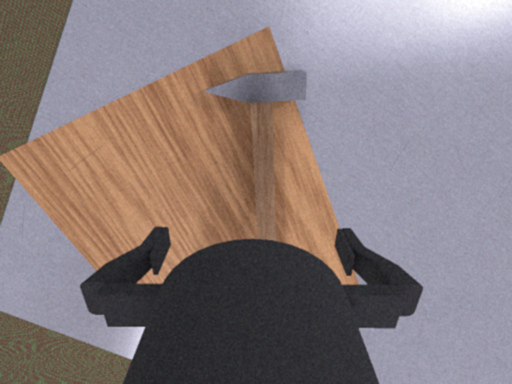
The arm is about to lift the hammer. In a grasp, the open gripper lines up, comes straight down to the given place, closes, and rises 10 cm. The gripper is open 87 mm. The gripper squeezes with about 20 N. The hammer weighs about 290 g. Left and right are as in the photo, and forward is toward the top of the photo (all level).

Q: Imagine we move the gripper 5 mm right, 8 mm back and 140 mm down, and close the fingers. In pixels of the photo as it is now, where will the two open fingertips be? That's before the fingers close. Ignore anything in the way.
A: [214, 159] and [303, 160]

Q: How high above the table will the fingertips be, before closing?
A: 6 mm

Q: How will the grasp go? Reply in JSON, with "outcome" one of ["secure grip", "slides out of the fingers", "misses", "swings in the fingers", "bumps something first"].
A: {"outcome": "secure grip"}

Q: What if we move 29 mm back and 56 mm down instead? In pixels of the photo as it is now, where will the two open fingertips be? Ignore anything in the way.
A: [195, 224] and [311, 225]

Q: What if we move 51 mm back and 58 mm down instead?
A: [198, 246] and [308, 247]
